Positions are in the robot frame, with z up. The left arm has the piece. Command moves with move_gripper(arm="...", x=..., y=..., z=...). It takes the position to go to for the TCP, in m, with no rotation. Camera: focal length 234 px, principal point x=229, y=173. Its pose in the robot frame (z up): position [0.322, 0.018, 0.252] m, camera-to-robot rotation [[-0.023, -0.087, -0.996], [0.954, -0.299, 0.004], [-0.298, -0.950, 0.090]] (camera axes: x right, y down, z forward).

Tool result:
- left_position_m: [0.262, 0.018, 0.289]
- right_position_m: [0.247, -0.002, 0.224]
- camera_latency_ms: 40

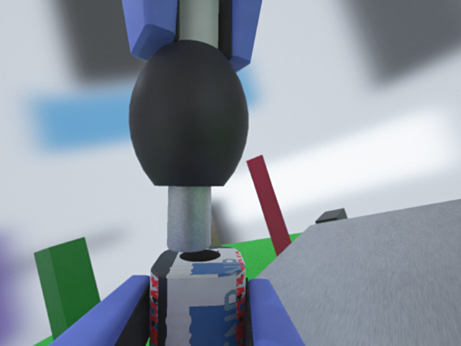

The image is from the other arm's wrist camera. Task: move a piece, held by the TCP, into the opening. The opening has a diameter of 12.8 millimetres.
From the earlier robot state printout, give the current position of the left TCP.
[0.262, 0.018, 0.289]

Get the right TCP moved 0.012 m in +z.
move_gripper(arm="right", x=0.247, y=-0.002, z=0.236)
